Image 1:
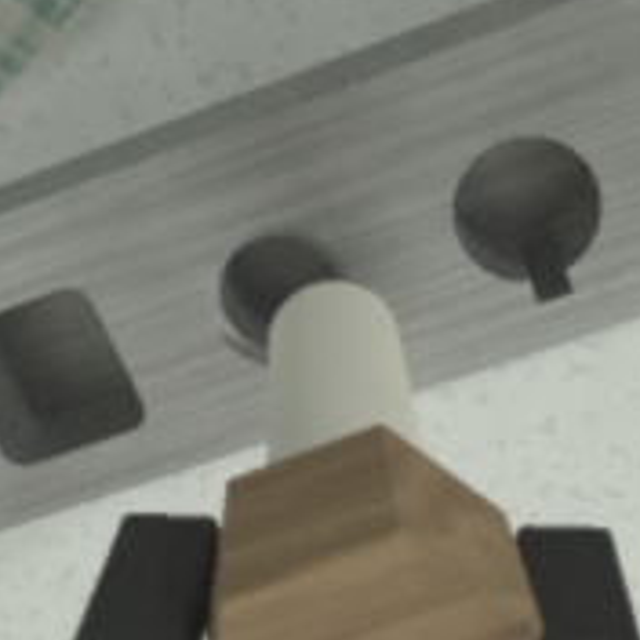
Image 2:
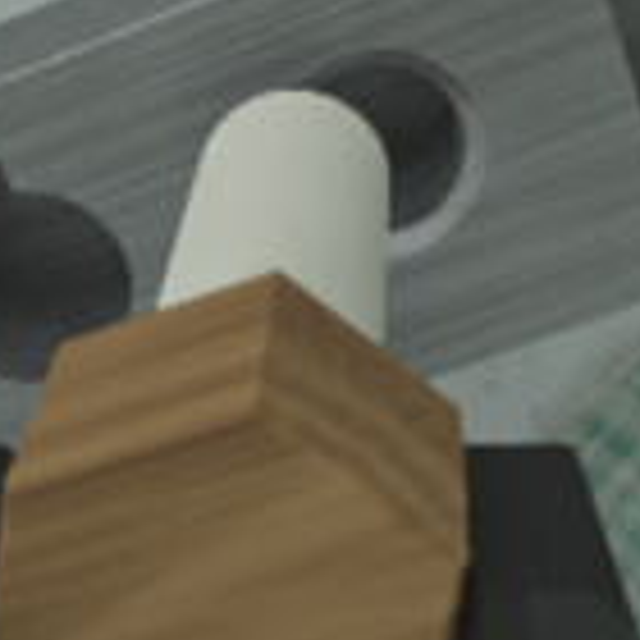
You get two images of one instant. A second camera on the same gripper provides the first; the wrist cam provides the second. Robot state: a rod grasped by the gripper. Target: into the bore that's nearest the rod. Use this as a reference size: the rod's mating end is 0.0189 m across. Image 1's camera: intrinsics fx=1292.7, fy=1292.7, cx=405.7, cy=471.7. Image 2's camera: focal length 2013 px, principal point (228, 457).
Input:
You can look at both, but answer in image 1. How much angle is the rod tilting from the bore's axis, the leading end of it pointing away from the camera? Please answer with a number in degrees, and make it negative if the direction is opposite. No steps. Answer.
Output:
1

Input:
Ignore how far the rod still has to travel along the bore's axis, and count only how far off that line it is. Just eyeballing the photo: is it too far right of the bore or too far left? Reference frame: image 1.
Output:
It's too far right.

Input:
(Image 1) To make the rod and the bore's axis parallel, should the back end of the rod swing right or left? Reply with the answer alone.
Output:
left

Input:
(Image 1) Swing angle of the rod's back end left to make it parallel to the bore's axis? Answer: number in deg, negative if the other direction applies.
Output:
5

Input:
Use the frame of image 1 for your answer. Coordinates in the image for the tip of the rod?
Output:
(334, 343)

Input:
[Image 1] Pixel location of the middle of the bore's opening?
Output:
(278, 298)

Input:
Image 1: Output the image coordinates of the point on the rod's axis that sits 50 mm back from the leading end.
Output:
(349, 505)

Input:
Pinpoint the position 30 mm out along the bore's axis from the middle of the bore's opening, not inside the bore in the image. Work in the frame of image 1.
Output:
(259, 373)

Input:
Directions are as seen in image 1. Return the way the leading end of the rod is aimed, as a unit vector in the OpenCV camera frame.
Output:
[-0.08, -0.45, 0.89]

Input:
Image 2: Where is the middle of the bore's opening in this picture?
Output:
(377, 156)

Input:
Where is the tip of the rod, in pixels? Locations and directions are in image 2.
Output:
(294, 183)

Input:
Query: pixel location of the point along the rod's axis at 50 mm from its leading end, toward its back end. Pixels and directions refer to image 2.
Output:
(257, 399)

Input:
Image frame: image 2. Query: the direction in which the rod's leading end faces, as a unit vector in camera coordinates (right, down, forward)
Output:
[0.09, -0.45, 0.89]

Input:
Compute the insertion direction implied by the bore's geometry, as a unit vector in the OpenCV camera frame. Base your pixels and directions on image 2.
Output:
[0.00, -0.45, 0.89]

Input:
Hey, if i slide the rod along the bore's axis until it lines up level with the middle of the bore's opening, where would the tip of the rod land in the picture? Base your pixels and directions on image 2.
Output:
(290, 140)

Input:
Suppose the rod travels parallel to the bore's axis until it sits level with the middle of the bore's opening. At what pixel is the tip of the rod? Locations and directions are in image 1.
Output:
(338, 310)
